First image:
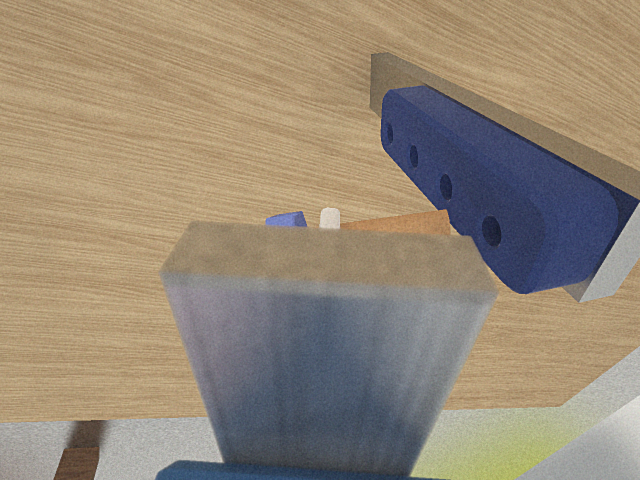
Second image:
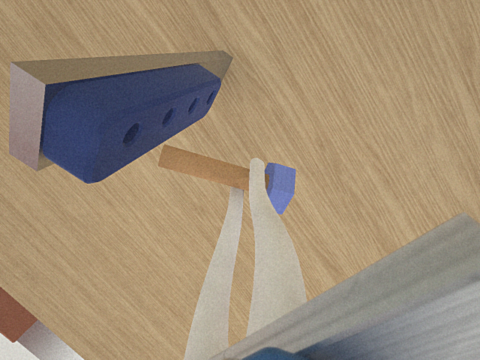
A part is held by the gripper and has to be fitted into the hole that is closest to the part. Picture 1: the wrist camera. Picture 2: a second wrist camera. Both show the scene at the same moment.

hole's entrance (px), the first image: [488, 231]
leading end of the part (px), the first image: [447, 224]
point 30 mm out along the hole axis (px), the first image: [393, 249]
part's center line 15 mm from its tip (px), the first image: [396, 231]
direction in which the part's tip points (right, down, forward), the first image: [0.97, -0.12, -0.21]
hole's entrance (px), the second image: [133, 134]
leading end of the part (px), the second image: [161, 155]
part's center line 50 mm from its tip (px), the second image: [276, 188]
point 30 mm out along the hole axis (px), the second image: [199, 177]
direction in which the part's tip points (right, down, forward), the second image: [-0.95, -0.27, -0.19]
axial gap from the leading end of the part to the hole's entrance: 12.2 mm
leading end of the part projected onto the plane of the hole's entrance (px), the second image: [135, 138]
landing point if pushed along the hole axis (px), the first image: [485, 217]
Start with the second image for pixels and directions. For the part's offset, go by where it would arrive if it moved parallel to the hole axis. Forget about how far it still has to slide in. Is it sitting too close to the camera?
No
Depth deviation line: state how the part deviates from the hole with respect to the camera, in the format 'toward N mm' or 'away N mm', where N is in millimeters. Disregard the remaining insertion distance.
away 4.2 mm
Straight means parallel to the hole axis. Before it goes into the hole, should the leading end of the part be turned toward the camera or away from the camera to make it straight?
away
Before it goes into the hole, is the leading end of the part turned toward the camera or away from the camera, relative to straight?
toward
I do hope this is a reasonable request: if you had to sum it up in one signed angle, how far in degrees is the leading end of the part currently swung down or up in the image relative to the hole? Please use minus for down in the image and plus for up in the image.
-18°
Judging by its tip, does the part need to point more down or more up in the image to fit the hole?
up
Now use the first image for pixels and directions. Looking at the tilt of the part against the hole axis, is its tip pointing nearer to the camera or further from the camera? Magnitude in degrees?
nearer, 19°
